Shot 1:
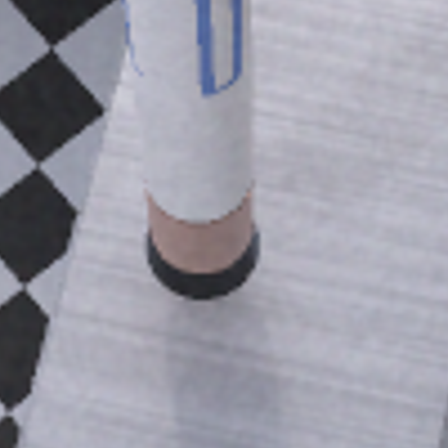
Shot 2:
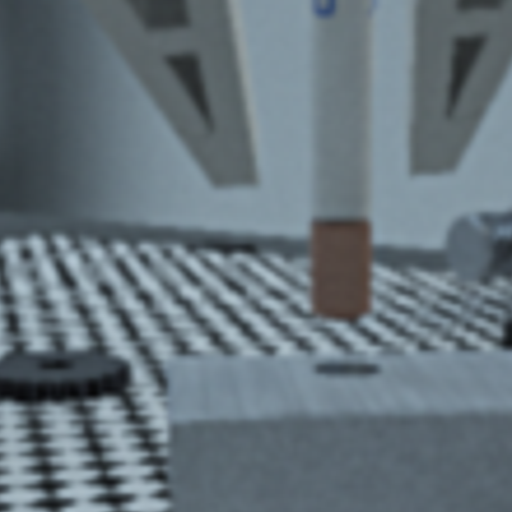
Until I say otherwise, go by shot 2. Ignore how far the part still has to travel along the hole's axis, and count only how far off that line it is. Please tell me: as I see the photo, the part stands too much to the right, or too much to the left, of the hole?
Too much to the left
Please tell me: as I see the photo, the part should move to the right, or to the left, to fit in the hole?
To the right
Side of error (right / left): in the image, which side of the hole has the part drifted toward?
Left
